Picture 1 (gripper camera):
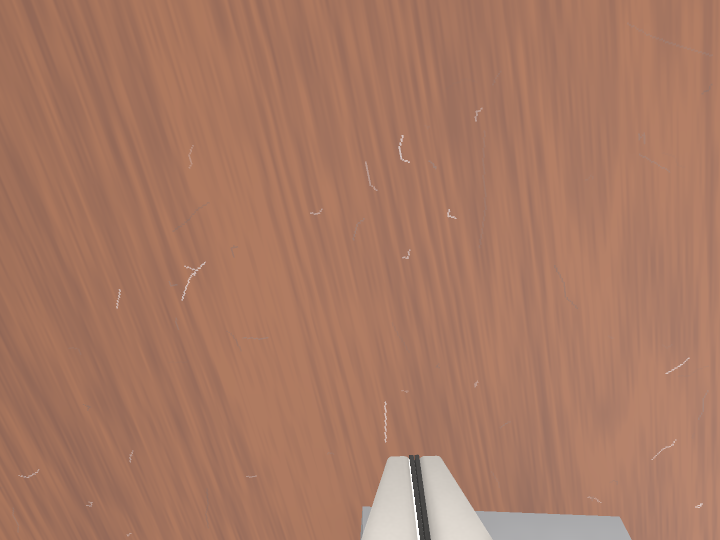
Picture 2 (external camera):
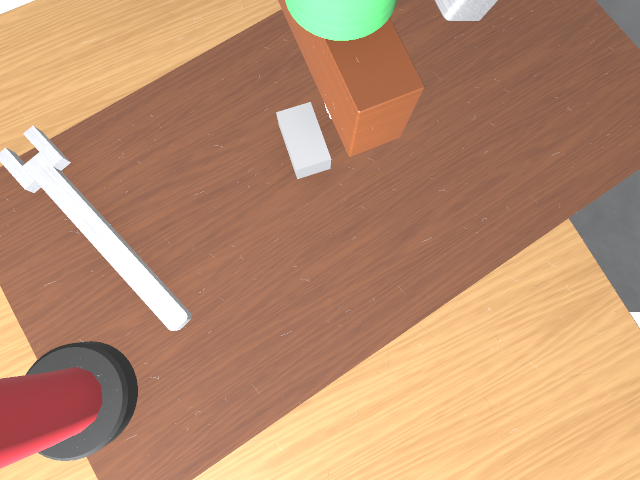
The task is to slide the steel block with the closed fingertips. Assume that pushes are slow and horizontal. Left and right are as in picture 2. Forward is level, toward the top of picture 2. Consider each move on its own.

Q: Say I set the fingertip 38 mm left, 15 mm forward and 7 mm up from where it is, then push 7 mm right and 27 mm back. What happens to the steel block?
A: It slides along with almost no turn.

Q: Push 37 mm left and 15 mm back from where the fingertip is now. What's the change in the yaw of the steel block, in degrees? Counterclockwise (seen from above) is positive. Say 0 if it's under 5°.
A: 37

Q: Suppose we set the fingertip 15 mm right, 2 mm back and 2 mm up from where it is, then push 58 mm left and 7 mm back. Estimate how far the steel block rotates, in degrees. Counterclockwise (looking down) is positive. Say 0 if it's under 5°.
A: 44

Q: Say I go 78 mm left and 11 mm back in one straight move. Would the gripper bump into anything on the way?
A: Yes.

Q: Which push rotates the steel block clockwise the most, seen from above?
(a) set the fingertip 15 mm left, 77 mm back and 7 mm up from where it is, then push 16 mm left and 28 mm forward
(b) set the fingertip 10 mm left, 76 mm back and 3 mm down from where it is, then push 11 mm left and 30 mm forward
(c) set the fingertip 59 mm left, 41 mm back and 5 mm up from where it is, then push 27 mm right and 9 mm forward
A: (a)

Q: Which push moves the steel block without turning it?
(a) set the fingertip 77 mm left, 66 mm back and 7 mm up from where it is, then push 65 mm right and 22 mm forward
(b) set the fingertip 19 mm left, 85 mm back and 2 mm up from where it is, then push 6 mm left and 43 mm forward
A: (b)

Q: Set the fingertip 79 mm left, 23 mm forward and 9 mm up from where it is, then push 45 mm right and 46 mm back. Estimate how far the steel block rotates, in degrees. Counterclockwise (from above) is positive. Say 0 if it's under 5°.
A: 0

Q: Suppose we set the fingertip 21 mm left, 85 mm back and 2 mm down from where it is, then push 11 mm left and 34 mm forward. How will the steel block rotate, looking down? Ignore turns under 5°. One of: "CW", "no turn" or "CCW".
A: CW

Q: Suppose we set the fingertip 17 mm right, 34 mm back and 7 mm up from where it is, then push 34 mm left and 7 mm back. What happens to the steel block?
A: It slides, and turns clockwise by about 15° (seen from above).

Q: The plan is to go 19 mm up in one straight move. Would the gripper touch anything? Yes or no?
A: No

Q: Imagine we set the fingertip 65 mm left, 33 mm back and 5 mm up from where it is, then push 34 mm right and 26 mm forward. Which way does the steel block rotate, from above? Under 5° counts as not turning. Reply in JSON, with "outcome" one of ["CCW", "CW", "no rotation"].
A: {"outcome": "CW"}

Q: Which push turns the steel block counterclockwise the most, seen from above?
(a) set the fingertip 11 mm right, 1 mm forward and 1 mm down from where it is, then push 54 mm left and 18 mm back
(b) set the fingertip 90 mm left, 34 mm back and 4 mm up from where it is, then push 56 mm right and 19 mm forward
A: (a)

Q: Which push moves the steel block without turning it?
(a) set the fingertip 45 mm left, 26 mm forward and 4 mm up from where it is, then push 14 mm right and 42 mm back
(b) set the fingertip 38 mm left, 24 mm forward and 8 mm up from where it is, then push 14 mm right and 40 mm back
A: (a)

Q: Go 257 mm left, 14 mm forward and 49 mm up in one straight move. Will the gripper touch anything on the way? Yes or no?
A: Yes
